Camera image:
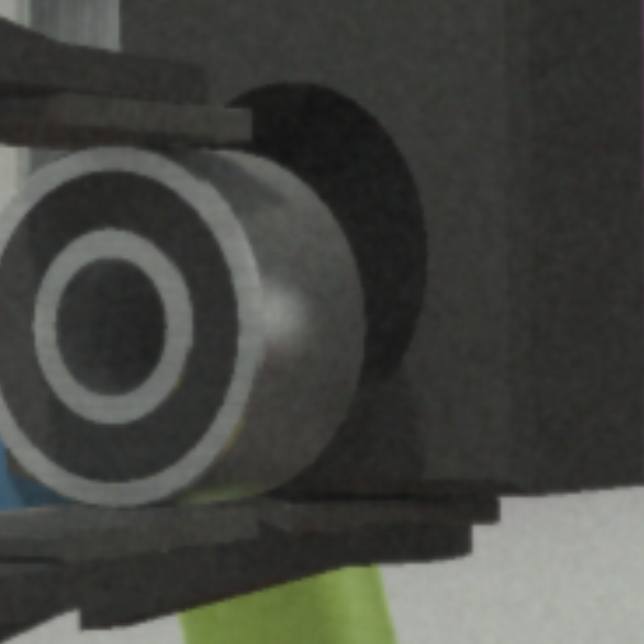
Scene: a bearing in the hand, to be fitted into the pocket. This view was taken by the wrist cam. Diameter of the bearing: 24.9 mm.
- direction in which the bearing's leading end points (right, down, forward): [0.42, -0.02, 0.91]
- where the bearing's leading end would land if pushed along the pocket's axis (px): [273, 324]
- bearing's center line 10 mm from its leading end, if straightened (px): [118, 326]
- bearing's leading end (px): [218, 325]
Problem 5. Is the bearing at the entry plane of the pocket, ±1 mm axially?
no
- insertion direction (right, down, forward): [0.50, -0.01, 0.86]
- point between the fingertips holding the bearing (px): [161, 326]
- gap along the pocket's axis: 5.8 mm
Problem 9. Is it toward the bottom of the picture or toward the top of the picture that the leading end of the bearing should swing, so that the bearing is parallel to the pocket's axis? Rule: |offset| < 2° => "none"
none
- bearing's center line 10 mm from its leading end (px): [128, 326]
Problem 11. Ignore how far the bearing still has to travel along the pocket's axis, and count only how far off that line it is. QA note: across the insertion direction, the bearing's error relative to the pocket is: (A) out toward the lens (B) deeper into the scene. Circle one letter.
B
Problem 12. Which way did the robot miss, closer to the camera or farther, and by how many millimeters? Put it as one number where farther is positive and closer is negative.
+1.3 mm
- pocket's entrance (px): [286, 258]
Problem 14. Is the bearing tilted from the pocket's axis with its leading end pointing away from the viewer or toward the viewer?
away
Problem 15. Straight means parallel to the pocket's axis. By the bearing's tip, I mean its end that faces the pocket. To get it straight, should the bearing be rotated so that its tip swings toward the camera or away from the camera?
Toward the camera
